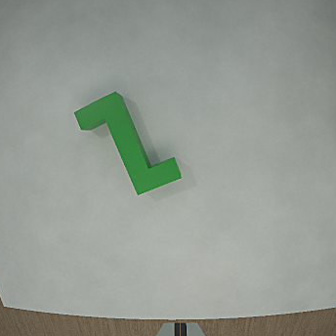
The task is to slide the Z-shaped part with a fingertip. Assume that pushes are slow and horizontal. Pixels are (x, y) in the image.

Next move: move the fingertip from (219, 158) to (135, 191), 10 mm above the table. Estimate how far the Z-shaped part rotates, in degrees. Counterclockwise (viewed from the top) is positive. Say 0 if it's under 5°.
-41
